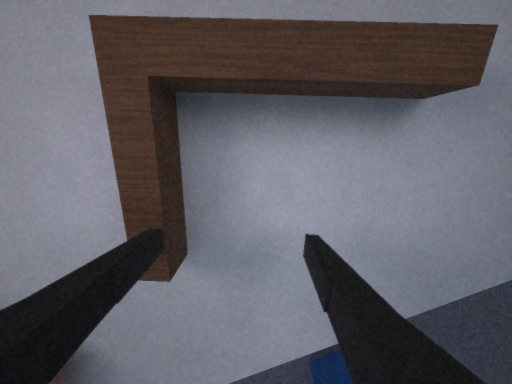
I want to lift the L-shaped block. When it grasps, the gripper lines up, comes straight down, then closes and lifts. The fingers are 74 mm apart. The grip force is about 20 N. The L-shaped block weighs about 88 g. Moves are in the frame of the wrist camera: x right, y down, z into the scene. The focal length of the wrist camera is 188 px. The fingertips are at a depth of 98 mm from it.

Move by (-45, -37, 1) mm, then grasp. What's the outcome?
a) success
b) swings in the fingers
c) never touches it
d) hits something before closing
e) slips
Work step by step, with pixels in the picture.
Open fingertips: (79, 169) and (218, 173)
Their height above the table: 18 mm
Way in: clear.
The fingers overlap it by 9 mm from their tips.
Width at the pads: 20 mm
Once gripped, the pads press on it head-on.
Weight: about 88 g
Center of mass: (227, 118), 49 mm horizontally from the middle of where it's gripped
The pads can hold that.
Answer: a

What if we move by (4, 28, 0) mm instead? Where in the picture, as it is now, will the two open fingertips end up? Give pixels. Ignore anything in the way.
(170, 292) and (311, 298)

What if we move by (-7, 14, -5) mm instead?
(145, 270) and (293, 276)

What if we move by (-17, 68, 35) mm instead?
(163, 321) and (266, 326)
